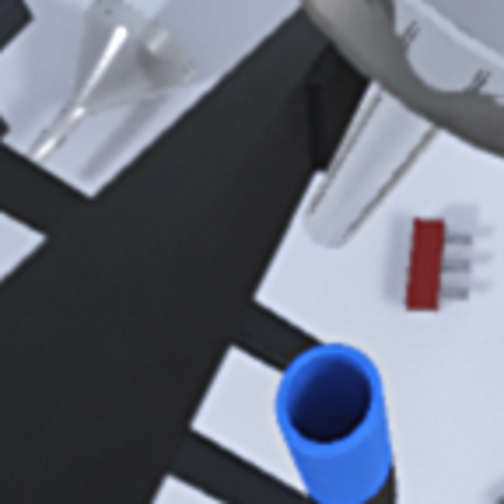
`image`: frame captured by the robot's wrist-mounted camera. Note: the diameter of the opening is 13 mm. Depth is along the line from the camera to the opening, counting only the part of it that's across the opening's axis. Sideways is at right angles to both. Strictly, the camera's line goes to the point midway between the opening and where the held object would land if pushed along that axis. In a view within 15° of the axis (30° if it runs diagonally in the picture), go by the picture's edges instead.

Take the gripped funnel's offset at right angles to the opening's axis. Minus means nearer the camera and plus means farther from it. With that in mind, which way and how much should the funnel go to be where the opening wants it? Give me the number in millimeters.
-14.8 mm

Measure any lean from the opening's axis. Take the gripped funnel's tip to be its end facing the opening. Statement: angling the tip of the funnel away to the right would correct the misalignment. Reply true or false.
true

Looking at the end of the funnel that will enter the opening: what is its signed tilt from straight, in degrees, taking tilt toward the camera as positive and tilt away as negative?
-8.1°

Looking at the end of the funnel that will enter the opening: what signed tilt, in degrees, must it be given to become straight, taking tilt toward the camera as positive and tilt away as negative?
8.1°

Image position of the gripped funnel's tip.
(331,218)

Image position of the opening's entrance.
(329,397)

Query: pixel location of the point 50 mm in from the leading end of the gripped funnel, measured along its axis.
(446,54)

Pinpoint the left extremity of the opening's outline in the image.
(286,412)

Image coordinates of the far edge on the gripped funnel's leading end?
(326,190)

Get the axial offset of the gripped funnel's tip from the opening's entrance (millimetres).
28.6 mm

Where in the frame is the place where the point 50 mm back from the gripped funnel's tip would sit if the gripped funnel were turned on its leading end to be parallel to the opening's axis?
(294,24)

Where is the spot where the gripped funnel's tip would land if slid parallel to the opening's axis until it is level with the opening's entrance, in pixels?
(345,292)
